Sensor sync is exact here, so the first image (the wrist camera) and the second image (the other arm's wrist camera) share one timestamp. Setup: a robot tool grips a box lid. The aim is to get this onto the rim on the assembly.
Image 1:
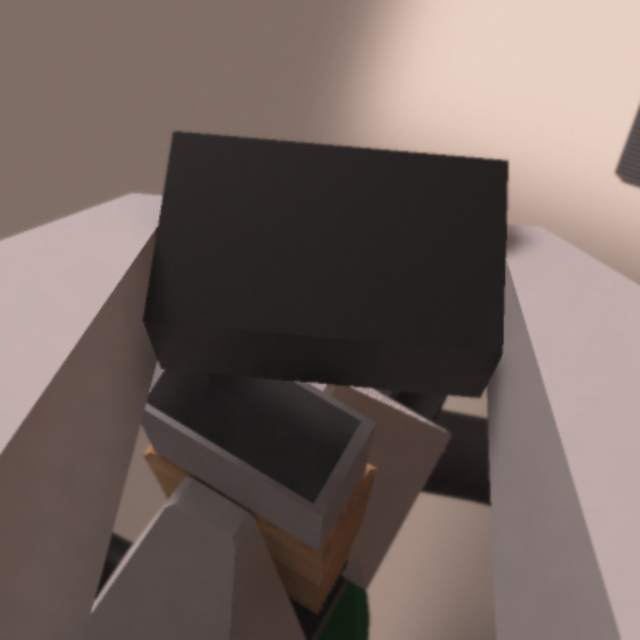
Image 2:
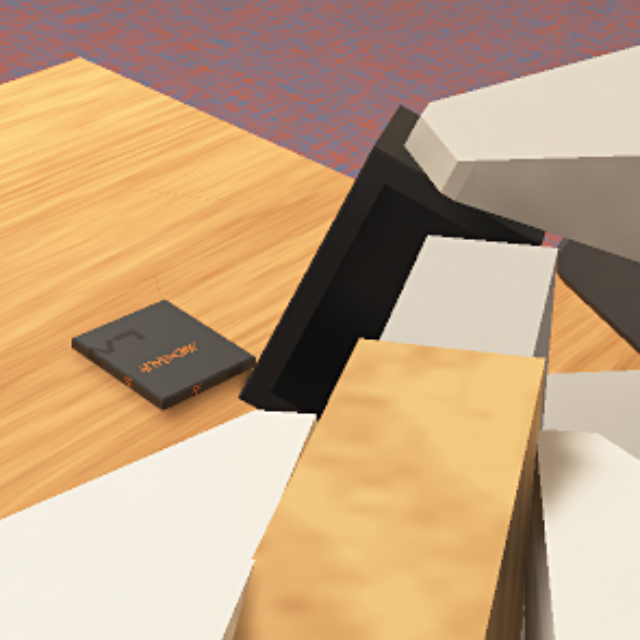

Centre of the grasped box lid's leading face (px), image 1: [328, 295]
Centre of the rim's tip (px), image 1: [252, 411]
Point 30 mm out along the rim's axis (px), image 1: [237, 312]
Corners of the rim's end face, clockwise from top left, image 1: [187, 312], [376, 422], [322, 517], [128, 400]
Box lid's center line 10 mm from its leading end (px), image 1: [330, 255]
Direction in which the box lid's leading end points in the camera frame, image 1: [-0.01, 0.42, 0.91]
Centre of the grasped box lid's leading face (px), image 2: [383, 324]
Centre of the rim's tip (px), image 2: [484, 367]
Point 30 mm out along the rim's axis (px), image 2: [521, 243]
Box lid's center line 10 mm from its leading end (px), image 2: [402, 284]
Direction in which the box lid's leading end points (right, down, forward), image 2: [-0.17, 0.39, -0.90]
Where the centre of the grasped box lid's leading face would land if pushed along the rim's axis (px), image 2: [358, 378]
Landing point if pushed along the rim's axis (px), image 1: [326, 334]
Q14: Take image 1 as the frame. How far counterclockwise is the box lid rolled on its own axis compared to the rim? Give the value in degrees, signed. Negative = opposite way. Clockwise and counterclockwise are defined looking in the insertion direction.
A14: 25
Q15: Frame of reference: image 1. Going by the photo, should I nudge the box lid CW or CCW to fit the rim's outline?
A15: Nudge it 25° CW.
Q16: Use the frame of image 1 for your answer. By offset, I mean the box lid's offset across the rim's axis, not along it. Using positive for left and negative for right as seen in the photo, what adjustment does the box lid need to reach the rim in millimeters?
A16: +7.6 mm
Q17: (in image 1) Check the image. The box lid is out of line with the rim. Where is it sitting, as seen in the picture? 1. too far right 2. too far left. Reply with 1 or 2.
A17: 1
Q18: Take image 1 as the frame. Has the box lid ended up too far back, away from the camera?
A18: Yes
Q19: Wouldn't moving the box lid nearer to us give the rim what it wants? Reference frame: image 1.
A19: Yes
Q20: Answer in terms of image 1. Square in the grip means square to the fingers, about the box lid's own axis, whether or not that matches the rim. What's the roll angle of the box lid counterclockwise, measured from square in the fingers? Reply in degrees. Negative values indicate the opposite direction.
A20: 0
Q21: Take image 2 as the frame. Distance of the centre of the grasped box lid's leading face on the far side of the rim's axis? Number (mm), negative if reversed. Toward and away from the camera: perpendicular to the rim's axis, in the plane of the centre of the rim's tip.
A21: 5.1
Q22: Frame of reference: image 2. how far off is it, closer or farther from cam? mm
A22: farther, 5.1 mm
